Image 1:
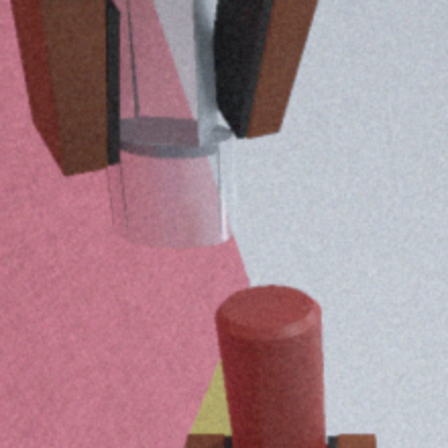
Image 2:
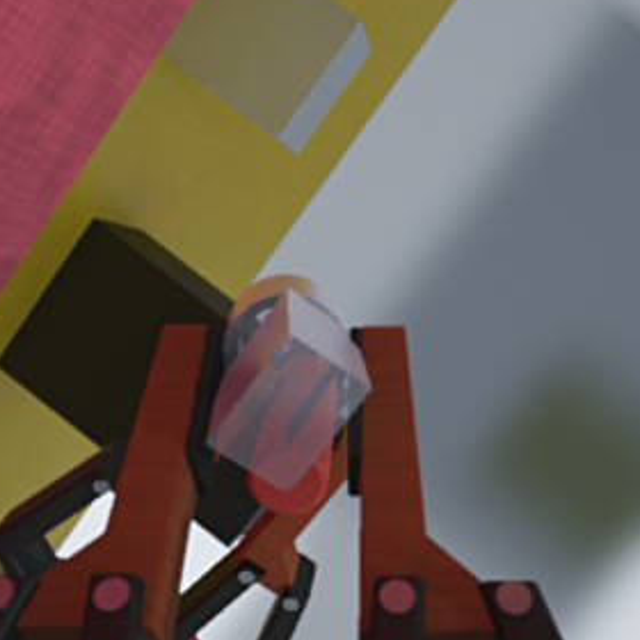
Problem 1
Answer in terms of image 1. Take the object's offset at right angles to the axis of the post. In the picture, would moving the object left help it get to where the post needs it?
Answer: No

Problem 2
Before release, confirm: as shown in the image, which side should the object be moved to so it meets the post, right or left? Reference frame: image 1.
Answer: Right

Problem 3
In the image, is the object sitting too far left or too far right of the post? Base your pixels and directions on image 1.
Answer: Left

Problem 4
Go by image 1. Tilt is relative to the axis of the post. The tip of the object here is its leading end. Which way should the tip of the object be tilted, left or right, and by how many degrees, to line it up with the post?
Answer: Right, 5 degrees

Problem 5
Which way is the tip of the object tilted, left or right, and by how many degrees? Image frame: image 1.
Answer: Left, 5 degrees

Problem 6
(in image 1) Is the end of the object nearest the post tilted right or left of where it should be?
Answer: left

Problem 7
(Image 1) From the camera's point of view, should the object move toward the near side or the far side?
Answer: Toward the near side.

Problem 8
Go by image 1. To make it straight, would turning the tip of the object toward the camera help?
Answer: No
